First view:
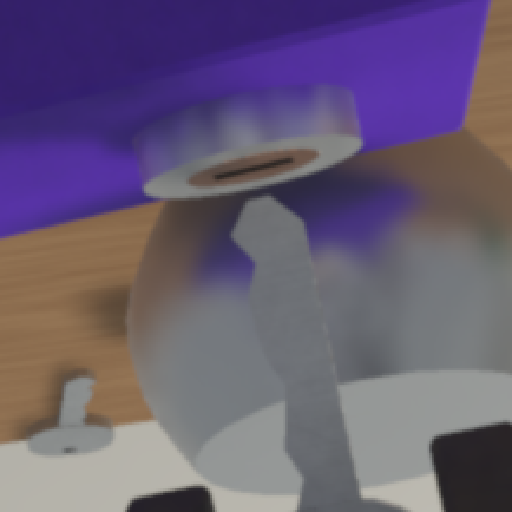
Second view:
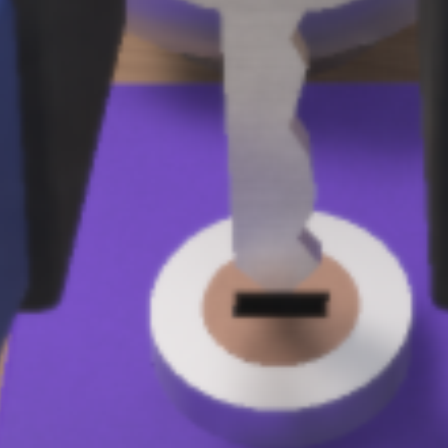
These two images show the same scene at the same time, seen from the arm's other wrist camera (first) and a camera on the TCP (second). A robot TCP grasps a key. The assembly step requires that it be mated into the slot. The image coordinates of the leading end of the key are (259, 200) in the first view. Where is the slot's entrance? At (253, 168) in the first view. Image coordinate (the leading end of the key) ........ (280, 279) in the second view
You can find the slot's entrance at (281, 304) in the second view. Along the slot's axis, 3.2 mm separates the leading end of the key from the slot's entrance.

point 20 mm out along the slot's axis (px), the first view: (295, 366)
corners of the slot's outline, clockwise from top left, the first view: (211, 175), (291, 156), (294, 161), (216, 180)
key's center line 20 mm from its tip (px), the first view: (301, 397)
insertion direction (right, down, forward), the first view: [-0.21, -0.98, -0.02]
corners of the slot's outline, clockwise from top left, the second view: (234, 290), (329, 290), (328, 318), (232, 318)
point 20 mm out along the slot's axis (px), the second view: (275, 131)
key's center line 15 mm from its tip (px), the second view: (275, 149)
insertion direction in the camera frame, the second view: [0.00, 0.82, 0.57]
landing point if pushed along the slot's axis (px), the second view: (280, 305)
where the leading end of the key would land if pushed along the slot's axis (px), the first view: (253, 168)
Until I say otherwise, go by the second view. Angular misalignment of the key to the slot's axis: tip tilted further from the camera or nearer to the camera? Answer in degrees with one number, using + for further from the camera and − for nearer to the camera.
0
